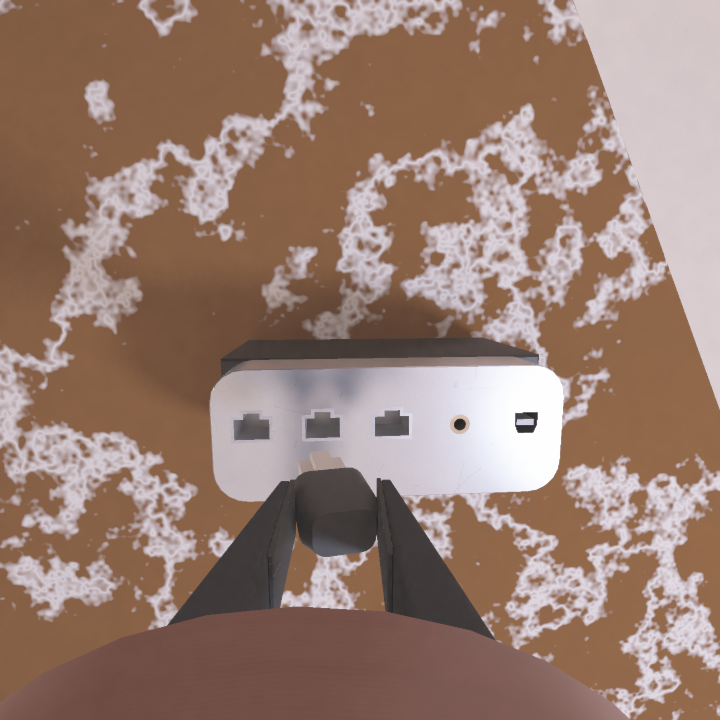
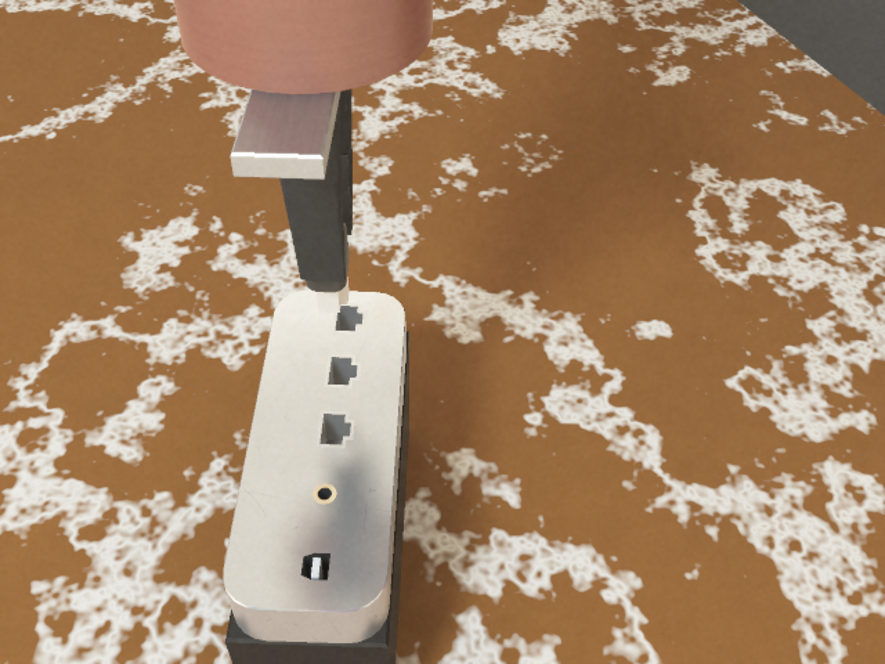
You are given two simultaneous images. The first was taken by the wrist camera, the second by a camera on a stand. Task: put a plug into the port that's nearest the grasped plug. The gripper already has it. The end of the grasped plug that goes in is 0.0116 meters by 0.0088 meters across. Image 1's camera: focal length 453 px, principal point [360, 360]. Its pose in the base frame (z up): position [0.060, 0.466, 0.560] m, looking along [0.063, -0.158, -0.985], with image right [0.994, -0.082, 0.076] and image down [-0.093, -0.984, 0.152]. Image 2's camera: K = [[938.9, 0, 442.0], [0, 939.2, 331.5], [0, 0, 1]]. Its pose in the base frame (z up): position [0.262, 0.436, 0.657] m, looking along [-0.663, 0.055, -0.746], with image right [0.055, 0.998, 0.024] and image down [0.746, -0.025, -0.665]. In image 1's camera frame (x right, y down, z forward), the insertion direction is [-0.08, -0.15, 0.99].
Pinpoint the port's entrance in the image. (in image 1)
[322, 427]

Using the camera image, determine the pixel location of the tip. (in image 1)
[319, 469]

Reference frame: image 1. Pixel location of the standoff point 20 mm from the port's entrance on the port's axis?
[322, 447]

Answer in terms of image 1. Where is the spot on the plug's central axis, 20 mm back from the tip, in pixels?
[332, 501]

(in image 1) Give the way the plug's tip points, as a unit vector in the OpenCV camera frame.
[-0.24, -0.14, 0.96]

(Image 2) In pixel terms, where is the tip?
[331, 297]

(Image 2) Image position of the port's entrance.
[340, 370]

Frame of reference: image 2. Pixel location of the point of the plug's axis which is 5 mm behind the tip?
[330, 288]

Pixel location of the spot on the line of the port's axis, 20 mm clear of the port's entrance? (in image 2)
[336, 332]

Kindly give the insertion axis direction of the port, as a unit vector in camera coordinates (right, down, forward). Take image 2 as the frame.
[-0.02, 0.67, 0.75]

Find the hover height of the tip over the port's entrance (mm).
35.8 mm

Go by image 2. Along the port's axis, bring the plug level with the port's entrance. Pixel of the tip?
[337, 369]

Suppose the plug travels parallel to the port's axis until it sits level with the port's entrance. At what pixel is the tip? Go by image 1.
[320, 430]

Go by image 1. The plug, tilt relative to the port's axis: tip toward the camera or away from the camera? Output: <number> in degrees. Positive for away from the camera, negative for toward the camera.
1

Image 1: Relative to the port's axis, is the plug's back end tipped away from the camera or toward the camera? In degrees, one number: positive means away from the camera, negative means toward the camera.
-1

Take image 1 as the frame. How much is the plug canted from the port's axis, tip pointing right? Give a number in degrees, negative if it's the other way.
-9

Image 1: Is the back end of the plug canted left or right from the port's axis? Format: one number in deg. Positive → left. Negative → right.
-9
